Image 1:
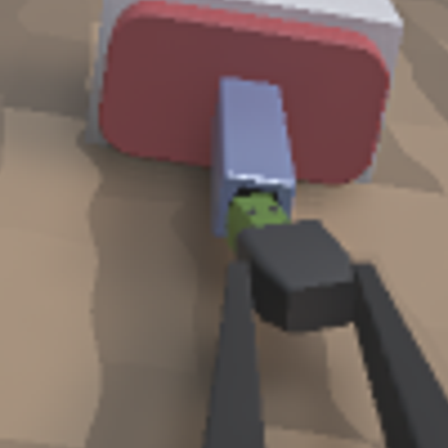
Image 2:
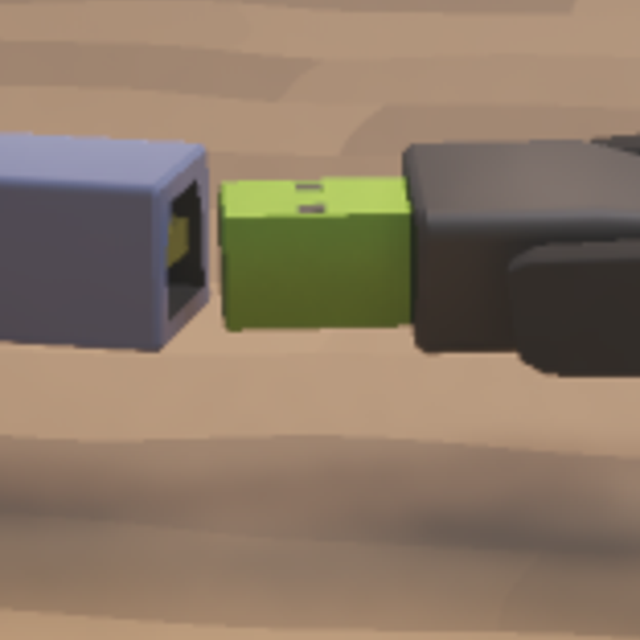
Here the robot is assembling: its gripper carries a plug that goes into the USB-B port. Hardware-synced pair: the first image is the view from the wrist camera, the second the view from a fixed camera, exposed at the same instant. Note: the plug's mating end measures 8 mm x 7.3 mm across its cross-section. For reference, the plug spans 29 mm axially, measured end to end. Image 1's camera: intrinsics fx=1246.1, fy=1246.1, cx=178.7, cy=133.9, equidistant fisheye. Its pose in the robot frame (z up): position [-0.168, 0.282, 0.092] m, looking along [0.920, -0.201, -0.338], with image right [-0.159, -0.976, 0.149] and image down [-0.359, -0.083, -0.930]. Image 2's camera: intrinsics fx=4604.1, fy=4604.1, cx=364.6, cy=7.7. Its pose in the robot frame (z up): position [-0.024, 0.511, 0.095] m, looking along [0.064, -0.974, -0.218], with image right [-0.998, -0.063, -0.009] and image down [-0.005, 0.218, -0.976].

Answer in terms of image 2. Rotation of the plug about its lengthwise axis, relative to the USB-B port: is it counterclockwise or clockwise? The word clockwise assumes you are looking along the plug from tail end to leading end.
Counterclockwise

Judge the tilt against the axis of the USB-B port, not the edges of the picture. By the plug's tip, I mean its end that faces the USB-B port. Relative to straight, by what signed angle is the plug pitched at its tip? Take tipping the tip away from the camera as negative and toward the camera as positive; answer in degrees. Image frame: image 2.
+17°

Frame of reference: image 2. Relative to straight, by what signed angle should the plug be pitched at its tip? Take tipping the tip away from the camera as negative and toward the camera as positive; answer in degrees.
-17°

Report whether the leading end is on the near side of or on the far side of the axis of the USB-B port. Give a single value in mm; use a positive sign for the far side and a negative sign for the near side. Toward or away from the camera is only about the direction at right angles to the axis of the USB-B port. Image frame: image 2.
-0.8

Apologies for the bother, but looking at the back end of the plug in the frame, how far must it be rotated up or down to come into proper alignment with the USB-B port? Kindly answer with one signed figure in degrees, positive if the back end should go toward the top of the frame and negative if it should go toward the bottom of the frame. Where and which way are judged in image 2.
-5°

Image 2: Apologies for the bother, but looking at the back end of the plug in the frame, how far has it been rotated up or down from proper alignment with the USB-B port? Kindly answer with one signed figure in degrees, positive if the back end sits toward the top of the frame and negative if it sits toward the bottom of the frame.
+5°
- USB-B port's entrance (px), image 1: (254, 210)
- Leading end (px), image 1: (249, 216)
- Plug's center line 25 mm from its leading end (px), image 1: (310, 292)
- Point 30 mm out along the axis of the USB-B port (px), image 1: (261, 298)
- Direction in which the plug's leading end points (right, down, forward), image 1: [-0.29, -0.37, 0.88]
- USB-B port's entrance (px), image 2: (185, 247)
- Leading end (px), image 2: (220, 252)
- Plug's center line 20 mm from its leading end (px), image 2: (535, 244)
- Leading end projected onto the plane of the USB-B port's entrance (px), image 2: (181, 250)
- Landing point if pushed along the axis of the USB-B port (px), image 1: (249, 209)
